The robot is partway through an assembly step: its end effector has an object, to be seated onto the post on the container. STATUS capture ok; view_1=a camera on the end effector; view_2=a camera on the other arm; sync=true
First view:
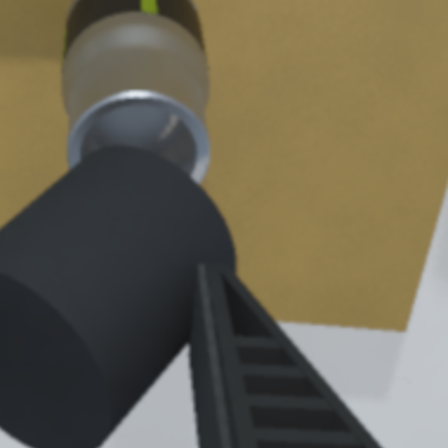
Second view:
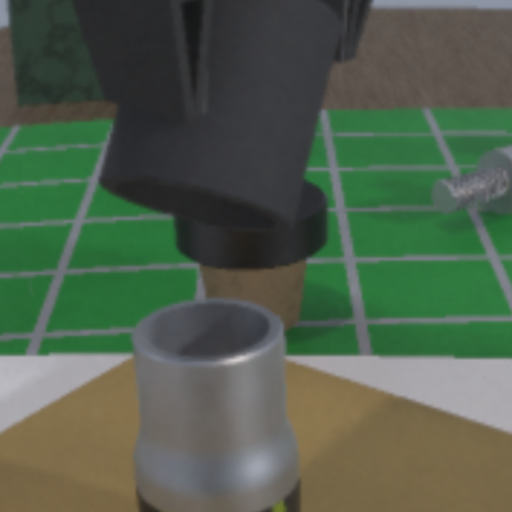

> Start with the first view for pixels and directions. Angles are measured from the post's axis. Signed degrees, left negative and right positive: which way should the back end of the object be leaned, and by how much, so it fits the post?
+34°

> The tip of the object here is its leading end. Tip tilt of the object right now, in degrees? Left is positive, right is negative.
-34°

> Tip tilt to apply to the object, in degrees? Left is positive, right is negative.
+34°

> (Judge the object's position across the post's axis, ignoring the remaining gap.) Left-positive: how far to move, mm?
1.1 mm
